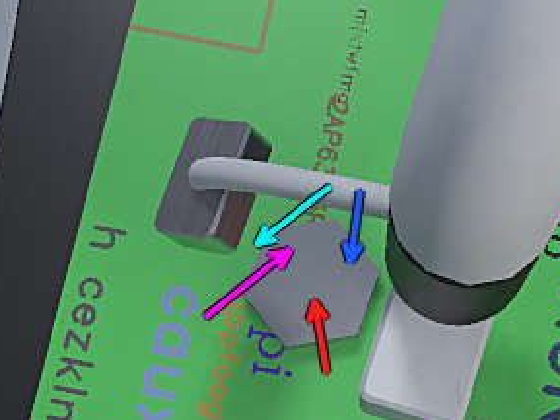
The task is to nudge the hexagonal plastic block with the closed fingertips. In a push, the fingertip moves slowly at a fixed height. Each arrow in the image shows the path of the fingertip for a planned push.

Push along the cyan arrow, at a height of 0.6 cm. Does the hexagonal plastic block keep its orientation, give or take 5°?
No.
